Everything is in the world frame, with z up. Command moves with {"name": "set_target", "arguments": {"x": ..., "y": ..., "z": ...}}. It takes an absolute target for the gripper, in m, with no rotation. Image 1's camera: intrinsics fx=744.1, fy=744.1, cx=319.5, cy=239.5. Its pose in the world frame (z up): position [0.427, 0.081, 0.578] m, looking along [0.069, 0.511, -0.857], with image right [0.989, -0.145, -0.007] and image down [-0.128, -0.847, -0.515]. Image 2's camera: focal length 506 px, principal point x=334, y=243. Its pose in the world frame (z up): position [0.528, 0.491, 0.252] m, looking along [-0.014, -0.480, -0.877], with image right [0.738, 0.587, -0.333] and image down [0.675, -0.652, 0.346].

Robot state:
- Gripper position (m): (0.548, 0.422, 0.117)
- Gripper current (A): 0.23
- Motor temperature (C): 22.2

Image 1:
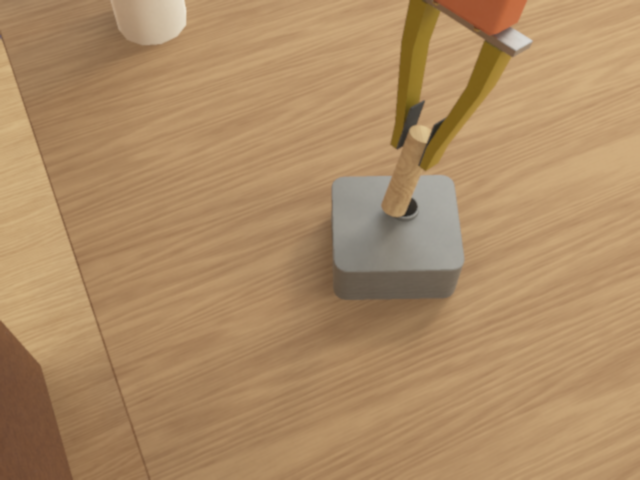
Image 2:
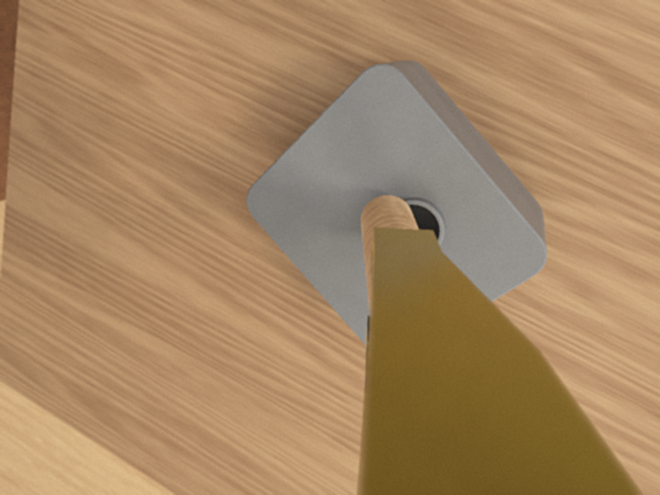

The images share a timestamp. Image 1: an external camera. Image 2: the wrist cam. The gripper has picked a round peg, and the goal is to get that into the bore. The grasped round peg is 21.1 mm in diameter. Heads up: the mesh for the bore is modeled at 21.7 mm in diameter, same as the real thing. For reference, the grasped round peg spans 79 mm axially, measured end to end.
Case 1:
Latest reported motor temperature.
22.2 C
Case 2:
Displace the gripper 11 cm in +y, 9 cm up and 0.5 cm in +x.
{"name": "set_target", "arguments": {"x": 0.553, "y": 0.532, "z": 0.207}}
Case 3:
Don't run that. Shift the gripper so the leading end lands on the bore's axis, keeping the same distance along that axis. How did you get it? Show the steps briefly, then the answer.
Now at (0.548, 0.422, 0.117)
Move by (0.011, 0.003, 0.000)
x: 0.548 + 0.011 = 0.559
y: 0.422 + 0.003 = 0.425
z: 0.117 + 0.000 = 0.117
Final answer: {"name": "set_target", "arguments": {"x": 0.559, "y": 0.425, "z": 0.117}}
